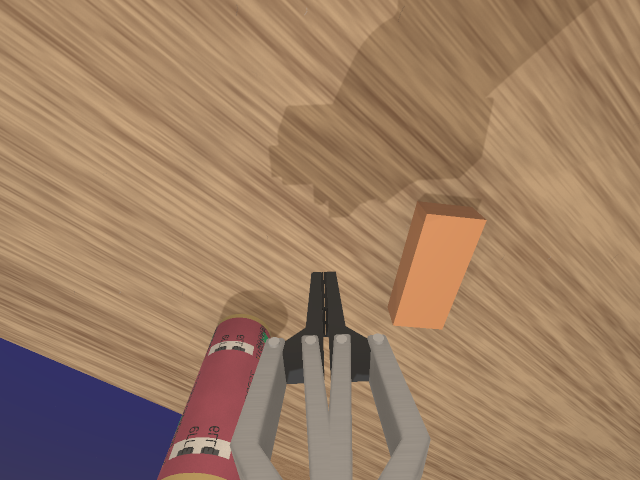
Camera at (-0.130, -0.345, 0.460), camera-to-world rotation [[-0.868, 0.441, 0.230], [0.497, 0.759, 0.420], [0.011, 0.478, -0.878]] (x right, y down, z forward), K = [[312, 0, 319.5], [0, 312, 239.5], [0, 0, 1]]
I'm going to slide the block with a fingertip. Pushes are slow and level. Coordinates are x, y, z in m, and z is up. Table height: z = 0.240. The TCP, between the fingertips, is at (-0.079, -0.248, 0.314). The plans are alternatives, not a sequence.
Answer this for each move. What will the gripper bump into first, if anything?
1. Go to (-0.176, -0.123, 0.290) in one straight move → Nothing
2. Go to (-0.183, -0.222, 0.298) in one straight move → Nothing
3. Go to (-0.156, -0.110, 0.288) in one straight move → Nothing
